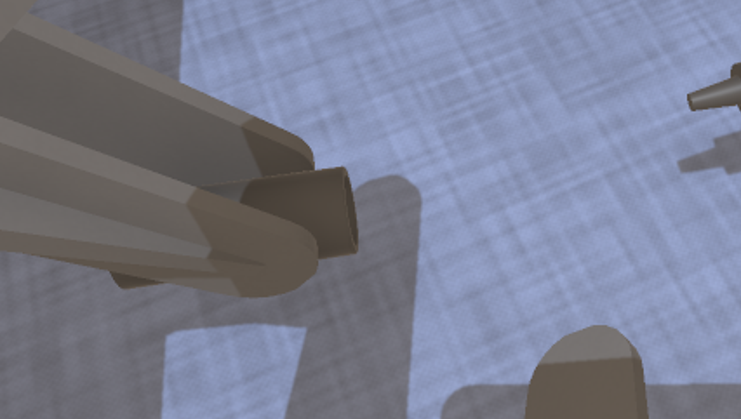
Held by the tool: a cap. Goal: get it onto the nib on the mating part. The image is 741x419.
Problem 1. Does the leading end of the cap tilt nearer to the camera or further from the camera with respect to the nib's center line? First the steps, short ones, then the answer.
If it were straight, the cap would be seen about 99° from end-on
It's seen about 96° from end-on
Its rear end leans 99 - 96 = 3° nearer to the camera, so its leading end points further from the camera
So: further
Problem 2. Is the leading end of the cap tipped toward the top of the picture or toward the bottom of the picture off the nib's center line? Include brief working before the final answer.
Leading end at [351, 209]
10 mm back along its center line: [288, 219]
If it were straight, that would be at [290, 225]
The difference has a component of 6.6 px toward the top of the picture
At about 6.16 px/mm, that's 6.6 / 6.16 = 1.1 mm
Its rear end leans asin(1.1 / 10) = 6° that way, so its leading end points toward the bottom of the picture
So: down
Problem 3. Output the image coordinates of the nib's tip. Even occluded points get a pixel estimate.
[690, 102]
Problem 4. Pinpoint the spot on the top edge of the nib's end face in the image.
[687, 93]
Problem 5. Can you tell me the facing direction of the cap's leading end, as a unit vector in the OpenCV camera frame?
[0.98, -0.14, 0.17]
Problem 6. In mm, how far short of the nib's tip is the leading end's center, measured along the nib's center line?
59.6 mm
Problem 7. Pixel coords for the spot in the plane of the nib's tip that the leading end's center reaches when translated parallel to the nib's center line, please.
[695, 122]
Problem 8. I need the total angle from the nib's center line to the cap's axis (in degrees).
7
